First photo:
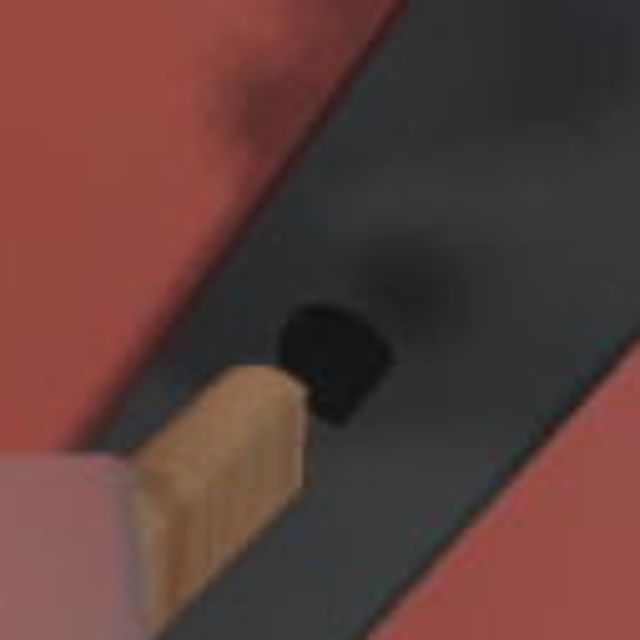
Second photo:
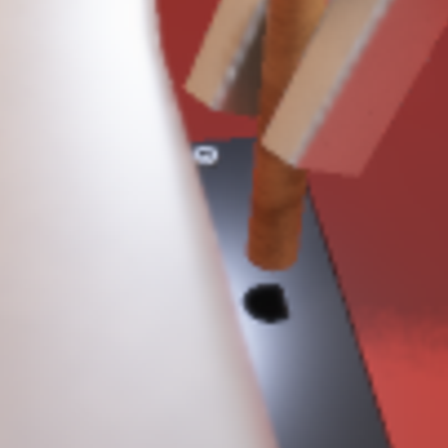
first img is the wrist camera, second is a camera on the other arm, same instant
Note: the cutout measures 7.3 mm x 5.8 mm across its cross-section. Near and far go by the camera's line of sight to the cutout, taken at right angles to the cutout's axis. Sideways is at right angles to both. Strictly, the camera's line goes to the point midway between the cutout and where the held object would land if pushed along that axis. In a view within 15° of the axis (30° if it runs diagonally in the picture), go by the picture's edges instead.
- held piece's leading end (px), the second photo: [272, 253]
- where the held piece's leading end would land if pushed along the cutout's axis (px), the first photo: [345, 354]
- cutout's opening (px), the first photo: [334, 369]
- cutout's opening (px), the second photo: [269, 302]
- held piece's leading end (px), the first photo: [268, 428]
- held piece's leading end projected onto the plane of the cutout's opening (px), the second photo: [267, 296]
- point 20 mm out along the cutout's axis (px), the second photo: [281, 198]
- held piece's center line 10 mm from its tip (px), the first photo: [170, 522]
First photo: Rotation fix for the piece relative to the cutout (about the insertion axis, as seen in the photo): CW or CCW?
CW
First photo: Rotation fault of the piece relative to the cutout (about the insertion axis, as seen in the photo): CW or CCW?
CCW
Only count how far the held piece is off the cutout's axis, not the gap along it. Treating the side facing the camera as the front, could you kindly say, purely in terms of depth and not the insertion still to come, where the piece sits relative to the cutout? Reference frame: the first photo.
In front of it
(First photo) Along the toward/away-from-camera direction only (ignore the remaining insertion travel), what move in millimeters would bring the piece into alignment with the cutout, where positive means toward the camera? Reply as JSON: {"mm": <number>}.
{"mm": -1.2}
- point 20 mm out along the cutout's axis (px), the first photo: [145, 551]
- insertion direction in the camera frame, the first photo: [0.54, -0.50, 0.68]
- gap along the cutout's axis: 8.6 mm
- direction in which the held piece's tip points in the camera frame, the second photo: [0.01, 0.83, 0.55]
